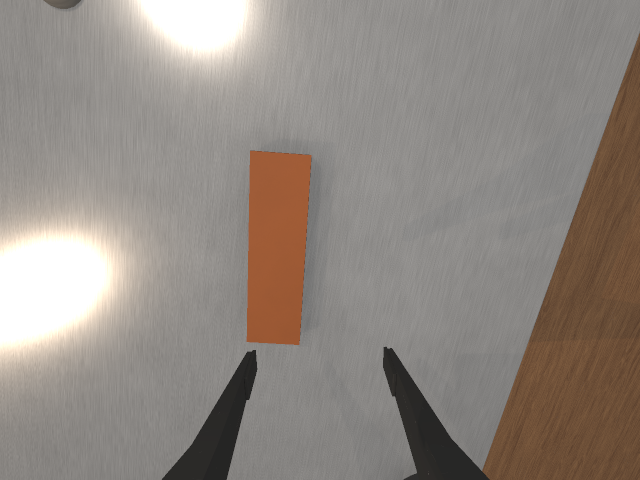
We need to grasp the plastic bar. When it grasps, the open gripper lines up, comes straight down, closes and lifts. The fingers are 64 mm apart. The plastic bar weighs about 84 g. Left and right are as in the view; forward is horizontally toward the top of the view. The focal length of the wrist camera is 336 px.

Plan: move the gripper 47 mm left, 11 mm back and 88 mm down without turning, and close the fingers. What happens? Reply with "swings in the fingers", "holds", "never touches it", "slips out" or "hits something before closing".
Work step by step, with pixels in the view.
Open fingertips: (215, 303) and (299, 301)
Their height above the table: 5 mm
Way in: a finger hits the plastic bar at (299, 300).
Answer: hits something before closing
